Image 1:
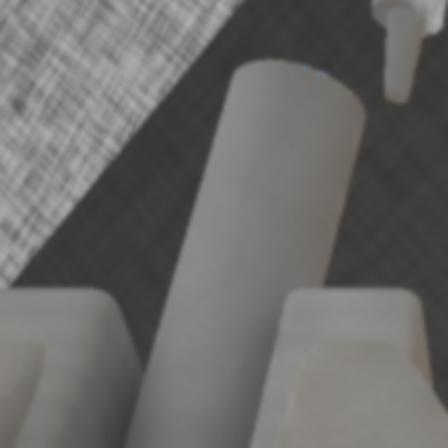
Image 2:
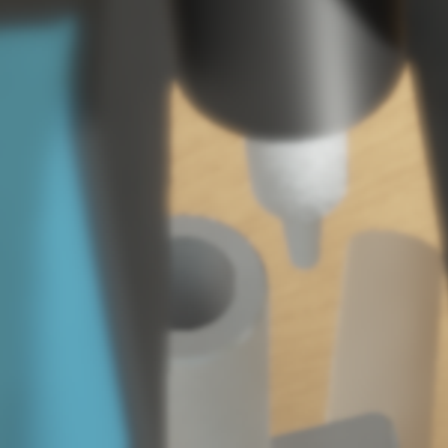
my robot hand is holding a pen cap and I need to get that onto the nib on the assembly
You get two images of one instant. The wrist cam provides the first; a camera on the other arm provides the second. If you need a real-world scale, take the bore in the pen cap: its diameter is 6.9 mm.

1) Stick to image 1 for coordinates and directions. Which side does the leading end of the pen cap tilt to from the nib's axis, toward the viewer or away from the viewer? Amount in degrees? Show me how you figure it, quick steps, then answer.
Leading end at x=300, y=96
20 mm back along its center line: x=238, y=323
If it were straight, that would be at x=263, y=332
The difference has a component of 3.6 px toward the viewer
At about 3.14 px/mm, that's 3.6 / 3.14 = 1.1 mm
Its tail end leans asin(1.1 / 20) = 3° that way, so its leading end points away from the viewer
Final answer: 3 deg away

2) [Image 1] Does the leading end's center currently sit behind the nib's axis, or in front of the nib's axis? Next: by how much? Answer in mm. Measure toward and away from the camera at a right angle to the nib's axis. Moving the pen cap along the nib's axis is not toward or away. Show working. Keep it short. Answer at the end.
Image 1: leading end at x=300, y=96, nib at x=396, y=96
Image 2: leading end at x=181, y=282, nib at x=304, y=255
Let g be the gap along the axis, d the offset away from image 1's camera, and s the offset to the right in image 1
s ≈ -7.5 mm
In image 1 it looks 1.4 mm out along the axis: 0.9 g + 0.43 d + 0.02 s = 1.4
In image 2 it looks 1.1 mm out along the axis: 0.58 g - 0.76 d - 0.3 s = 1.1
Solving: g = 0.7 mm, d = 2.1 mm
Final answer: 2.1 mm behind
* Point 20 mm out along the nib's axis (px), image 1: x=362, y=332
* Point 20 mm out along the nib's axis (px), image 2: x=320, y=441
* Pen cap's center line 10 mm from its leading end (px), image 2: x=186, y=392
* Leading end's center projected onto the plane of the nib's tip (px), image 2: x=180, y=274
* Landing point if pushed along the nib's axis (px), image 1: x=302, y=88
